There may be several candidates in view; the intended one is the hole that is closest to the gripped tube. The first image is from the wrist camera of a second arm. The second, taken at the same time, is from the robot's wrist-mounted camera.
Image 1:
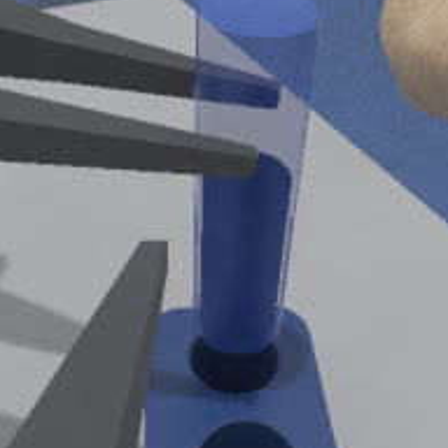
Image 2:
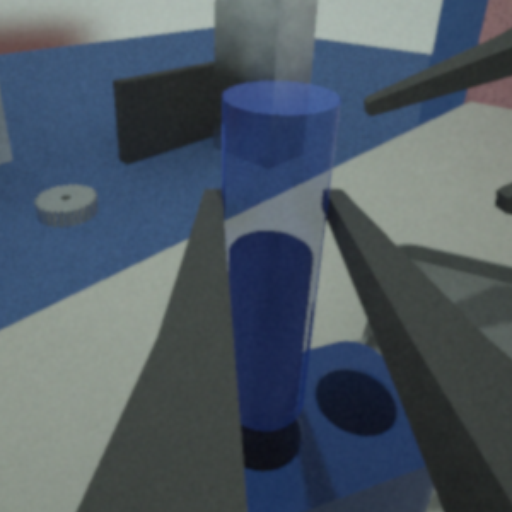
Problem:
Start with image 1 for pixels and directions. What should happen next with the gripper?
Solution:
It's lined up and straight, so slide it straight in.
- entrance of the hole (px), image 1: (234, 355)
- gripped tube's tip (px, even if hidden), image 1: (236, 321)
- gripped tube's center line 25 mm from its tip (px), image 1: (241, 260)
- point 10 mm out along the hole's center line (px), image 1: (236, 334)
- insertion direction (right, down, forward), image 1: [-0.07, 0.76, 0.65]
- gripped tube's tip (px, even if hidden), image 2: (261, 394)
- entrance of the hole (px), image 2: (258, 428)
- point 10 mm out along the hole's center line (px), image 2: (260, 407)
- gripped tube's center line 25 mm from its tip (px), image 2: (265, 335)
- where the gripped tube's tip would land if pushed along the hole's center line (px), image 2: (259, 429)
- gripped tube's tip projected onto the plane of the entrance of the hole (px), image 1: (233, 355)
